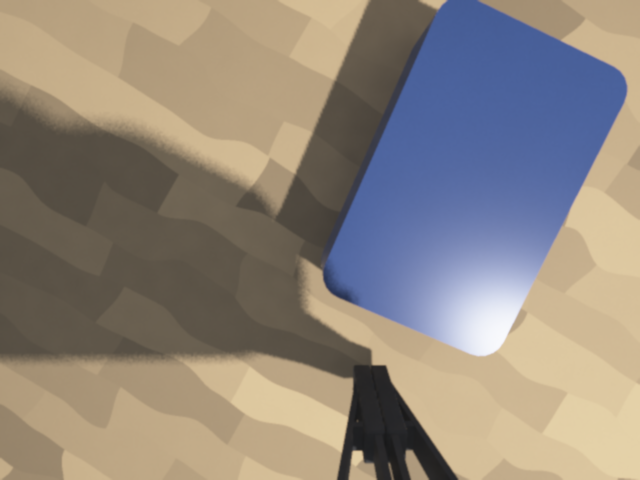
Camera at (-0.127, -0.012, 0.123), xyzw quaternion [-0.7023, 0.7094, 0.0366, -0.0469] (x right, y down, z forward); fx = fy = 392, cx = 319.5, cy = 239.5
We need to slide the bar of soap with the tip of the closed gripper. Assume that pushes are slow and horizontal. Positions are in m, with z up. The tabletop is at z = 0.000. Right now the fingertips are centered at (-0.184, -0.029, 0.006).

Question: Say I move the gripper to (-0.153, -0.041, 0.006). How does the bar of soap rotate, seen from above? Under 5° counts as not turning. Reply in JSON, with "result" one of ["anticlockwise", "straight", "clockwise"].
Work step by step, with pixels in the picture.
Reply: The push goes from (369, 377) to (408, 281).
In the picture, it goes mostly up.
The center of mass is at (455, 186). Projected to the push's height, it's at (447, 186).
The push's line passes through the center of mass.
Pushing up, through the center of mass, slides it with almost no turn.
Answer: {"result": "straight"}

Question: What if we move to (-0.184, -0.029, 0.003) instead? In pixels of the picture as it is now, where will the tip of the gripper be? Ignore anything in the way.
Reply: (368, 373)

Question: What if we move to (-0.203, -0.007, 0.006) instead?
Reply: (301, 433)
